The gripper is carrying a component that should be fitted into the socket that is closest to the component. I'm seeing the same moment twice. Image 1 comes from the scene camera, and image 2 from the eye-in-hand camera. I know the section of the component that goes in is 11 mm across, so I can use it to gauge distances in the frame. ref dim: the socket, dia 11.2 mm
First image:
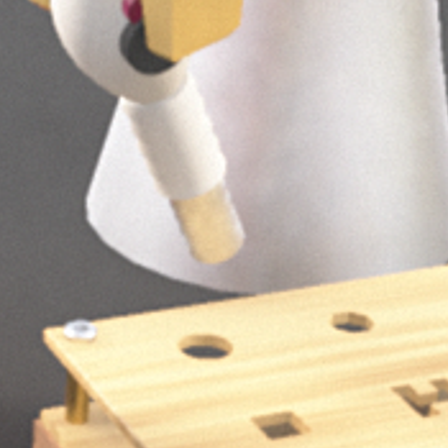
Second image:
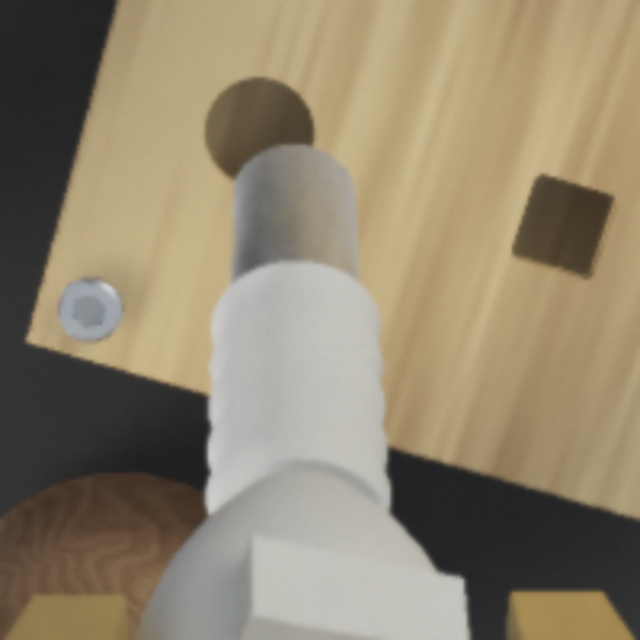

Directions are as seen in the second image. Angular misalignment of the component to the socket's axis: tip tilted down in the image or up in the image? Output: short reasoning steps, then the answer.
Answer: Tip at [293, 193]
50 mm back along its center line: [300, 605]
If it were straight, that would be at [301, 309]
The difference has a component of 317.9 px down in the image
At about 13.98 px/mm, that's 317.9 / 13.98 = 22.7 mm
Its tail end leans asin(22.7 / 50) = 27° that way, so its tip points up in the image
Answer: up

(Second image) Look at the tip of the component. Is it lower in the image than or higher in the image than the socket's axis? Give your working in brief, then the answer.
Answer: Tip at [293, 193], socket at [259, 134]
Gap along the axis ≈ 24.6 mm
Pushed straight in, it lands at [291, 156]
Its miss has a component of 22.1 px down in the image
Scale that way ≈ 10.0 px/mm
Offset = 22.1 / 10.0 = 2.2 mm
Answer: lower

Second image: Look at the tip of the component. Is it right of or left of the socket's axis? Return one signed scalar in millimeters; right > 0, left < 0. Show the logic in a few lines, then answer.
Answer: Tip at [293, 193], socket at [259, 134]
Gap along the axis ≈ 24.6 mm
Pushed straight in, it lands at [291, 156]
Its miss has a component of 31.6 px right
Scale that way ≈ 9.88 px/mm
Offset = 31.6 / 9.88 = 3.2 mm
Answer: 3.2
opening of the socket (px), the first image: [205, 346]
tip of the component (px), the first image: [216, 243]
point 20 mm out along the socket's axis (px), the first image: [212, 256]
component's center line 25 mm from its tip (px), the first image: [180, 150]
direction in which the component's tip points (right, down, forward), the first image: [0.36, 0.65, 0.68]
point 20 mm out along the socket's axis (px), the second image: [258, 161]
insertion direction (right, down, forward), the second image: [-0.02, -0.30, 0.95]
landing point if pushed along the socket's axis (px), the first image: [207, 356]

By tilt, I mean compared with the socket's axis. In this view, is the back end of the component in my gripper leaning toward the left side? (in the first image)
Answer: Yes

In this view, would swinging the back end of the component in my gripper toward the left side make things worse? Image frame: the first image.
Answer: Yes
